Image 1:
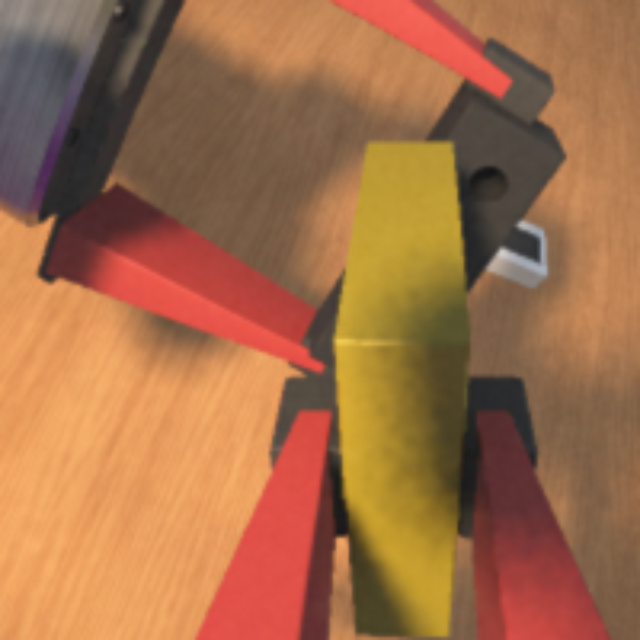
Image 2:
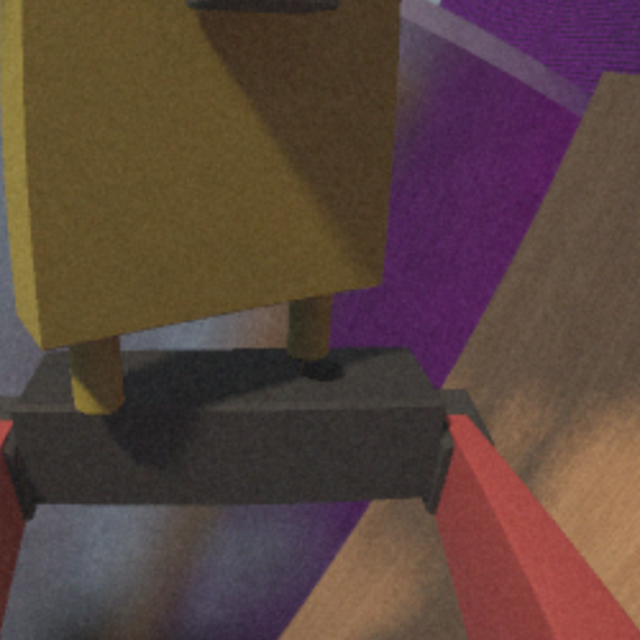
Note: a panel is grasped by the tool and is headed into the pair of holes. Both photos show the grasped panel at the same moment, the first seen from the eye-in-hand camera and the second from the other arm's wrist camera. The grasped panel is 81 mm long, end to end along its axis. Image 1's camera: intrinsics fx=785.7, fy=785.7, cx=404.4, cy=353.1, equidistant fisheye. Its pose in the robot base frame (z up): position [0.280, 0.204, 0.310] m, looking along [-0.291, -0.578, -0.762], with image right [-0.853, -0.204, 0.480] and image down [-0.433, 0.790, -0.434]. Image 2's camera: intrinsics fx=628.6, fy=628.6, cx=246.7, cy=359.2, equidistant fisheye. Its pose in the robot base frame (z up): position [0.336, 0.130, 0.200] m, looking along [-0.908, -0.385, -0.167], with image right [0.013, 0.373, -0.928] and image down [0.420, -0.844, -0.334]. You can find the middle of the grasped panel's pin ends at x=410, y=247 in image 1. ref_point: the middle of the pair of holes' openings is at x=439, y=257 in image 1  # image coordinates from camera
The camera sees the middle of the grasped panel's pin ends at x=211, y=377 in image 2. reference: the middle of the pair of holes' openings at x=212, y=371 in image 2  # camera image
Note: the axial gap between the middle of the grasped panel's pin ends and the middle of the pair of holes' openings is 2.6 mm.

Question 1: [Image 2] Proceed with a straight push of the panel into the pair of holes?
No. Turn the panel 30 degrees clockwise, as seen from its rear end. Shift the panel 7.7 mm farther from the camera. Then slide it straight in.
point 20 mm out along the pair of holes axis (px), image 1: x=441, y=301
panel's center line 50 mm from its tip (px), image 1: x=406, y=385
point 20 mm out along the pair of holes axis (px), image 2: x=209, y=268
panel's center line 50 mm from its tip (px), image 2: x=213, y=80
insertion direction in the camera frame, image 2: [0.00, 0.91, 0.42]
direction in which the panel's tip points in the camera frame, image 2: [-0.02, 0.91, 0.42]
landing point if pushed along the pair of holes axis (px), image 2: x=212, y=390
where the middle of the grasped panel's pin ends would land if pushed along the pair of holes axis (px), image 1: x=410, y=242
